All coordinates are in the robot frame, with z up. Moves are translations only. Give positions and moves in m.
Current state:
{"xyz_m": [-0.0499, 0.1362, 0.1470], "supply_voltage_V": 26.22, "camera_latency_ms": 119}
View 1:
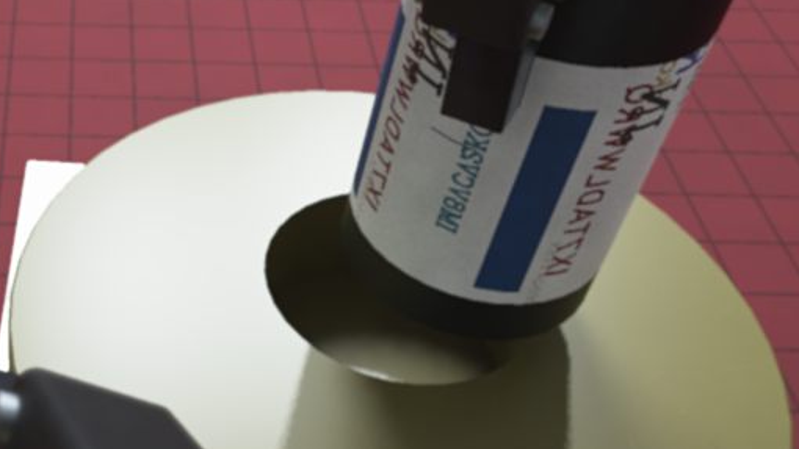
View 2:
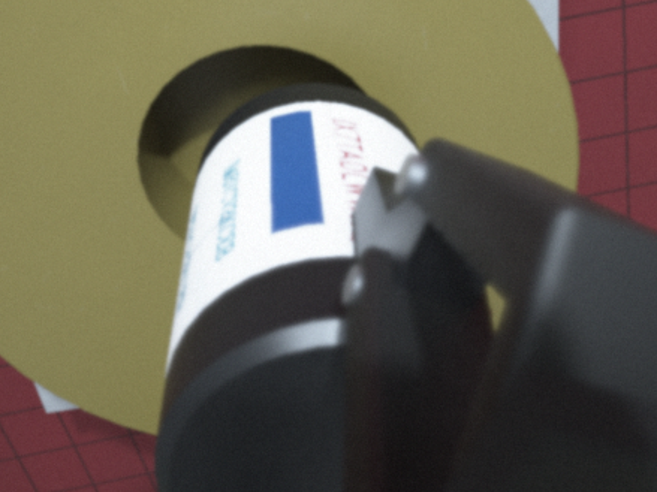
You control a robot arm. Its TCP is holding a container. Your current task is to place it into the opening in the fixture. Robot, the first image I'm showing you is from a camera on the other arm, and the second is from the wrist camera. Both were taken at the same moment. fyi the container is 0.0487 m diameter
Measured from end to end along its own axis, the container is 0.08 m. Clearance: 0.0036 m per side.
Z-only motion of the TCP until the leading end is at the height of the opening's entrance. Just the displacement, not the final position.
[0.0000, 0.0000, -0.0099]
